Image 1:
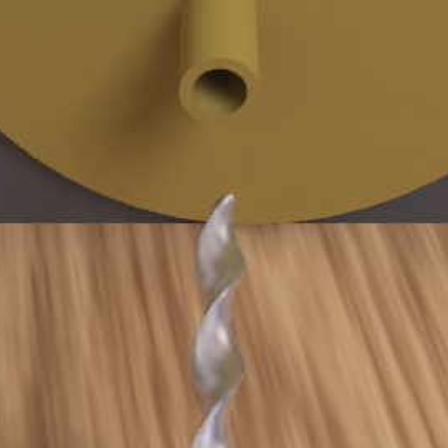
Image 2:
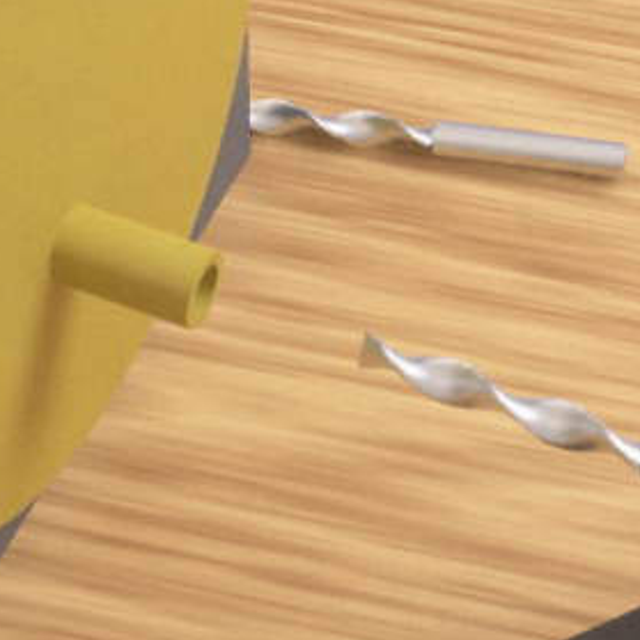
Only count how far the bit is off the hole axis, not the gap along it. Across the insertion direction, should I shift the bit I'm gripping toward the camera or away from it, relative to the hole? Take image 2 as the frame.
I should shift it toward the camera.
